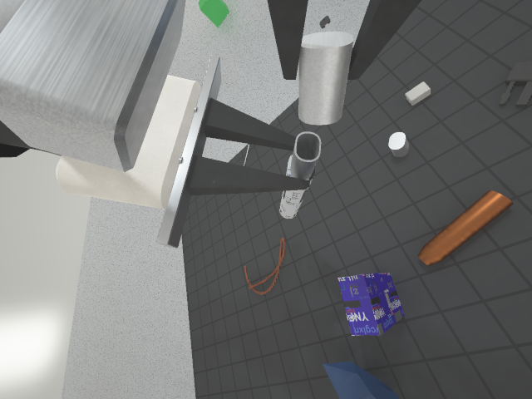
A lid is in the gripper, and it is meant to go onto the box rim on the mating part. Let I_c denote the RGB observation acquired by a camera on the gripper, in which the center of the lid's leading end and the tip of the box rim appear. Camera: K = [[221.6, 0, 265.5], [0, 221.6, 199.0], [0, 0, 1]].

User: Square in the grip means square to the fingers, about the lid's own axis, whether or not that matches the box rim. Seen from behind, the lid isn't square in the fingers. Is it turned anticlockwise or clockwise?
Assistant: clockwise

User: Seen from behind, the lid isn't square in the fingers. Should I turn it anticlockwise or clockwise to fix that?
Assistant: anticlockwise

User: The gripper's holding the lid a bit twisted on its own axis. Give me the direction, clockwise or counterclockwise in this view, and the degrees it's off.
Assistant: Clockwise, 9°

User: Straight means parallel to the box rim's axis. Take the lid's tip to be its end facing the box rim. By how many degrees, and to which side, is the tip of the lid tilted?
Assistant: 13° to the right

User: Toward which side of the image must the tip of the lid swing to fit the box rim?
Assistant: Left

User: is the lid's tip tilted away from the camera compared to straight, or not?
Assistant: no

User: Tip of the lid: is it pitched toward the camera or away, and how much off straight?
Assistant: Toward, 22°

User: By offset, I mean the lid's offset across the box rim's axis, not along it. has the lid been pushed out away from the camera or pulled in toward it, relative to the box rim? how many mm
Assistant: pulled in toward the camera, 2.9 mm

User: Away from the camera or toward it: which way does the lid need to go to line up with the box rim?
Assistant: away

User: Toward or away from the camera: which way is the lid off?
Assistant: Toward the camera
